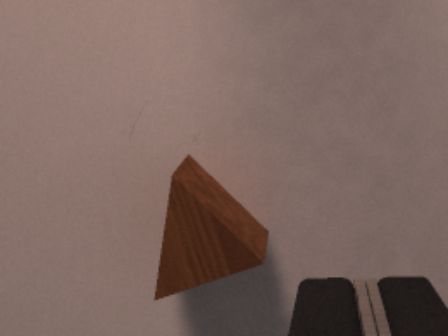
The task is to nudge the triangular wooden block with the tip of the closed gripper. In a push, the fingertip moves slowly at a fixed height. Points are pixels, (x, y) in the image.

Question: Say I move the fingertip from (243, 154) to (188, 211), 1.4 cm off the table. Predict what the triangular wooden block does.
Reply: It slides, and turns counterclockwise by about 45° (seen from above).
